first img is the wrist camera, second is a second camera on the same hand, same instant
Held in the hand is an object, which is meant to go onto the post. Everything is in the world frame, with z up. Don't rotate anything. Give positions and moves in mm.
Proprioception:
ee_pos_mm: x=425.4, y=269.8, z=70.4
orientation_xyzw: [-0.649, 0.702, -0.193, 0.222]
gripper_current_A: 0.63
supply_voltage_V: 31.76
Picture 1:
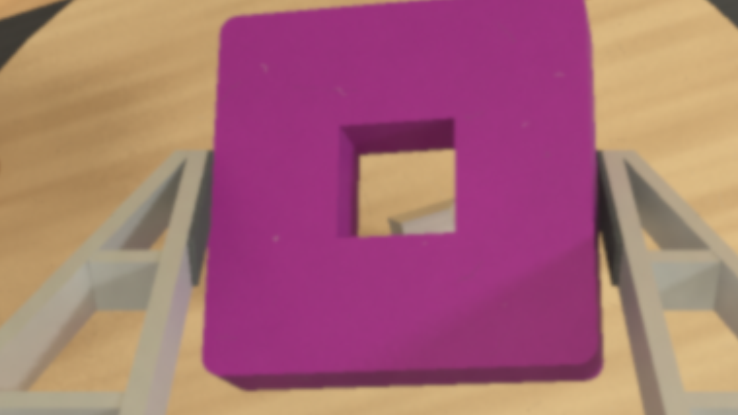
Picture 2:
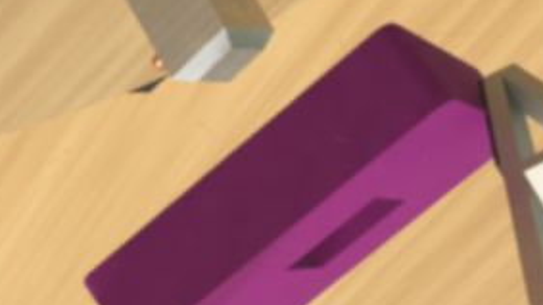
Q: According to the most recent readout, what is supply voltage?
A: 31.76 V
